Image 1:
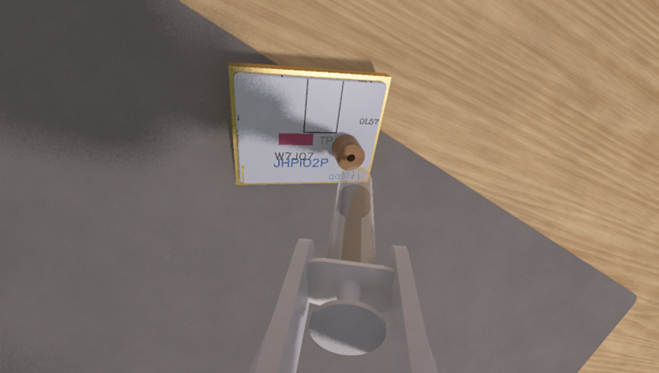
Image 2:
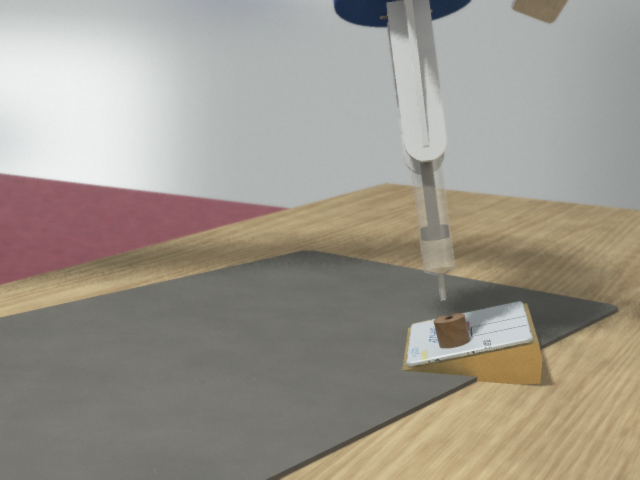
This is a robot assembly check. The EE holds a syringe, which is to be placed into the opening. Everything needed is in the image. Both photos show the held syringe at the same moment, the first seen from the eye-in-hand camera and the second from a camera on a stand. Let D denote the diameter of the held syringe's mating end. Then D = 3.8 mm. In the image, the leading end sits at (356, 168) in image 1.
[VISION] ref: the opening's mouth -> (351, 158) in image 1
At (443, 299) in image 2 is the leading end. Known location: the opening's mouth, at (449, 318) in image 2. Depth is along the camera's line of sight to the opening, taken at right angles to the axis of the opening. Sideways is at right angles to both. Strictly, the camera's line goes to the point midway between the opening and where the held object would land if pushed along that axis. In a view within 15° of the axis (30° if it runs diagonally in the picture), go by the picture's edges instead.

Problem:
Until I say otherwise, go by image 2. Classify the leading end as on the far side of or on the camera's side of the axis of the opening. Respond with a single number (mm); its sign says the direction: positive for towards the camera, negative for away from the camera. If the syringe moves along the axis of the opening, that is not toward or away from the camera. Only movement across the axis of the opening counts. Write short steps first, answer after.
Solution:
Image 2: leading end at (443, 299), opening at (449, 318)
Image 1: leading end at (356, 168), opening at (351, 158)
Let g be the gap along the axis, d the offset away from image 2's camera, and s the offset to the right in image 2
s ≈ -0.8 mm
In image 2 it looks 10.3 mm out along the axis: 0.97 g + 0.24 d = 10.3
In image 1 it looks -0.3 mm across the axis (right is positive): -0.86 d + 0.51 s = -0.3
Solving: g = 10.6 mm, d = -0.1 mm
Final answer: +0.1
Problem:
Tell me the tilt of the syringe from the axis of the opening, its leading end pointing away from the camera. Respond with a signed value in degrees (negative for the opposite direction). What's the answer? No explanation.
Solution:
-18
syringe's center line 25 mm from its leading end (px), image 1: (354, 189)
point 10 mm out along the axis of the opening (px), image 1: (355, 166)
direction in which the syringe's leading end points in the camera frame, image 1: [0.10, -0.47, 0.88]
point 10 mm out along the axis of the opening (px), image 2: (444, 300)
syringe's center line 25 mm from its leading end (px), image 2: (437, 254)
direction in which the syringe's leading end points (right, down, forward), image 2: [0.11, 0.98, -0.17]
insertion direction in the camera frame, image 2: [0.24, 0.96, 0.14]
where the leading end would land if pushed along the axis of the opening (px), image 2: (447, 318)
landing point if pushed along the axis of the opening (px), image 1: (351, 159)
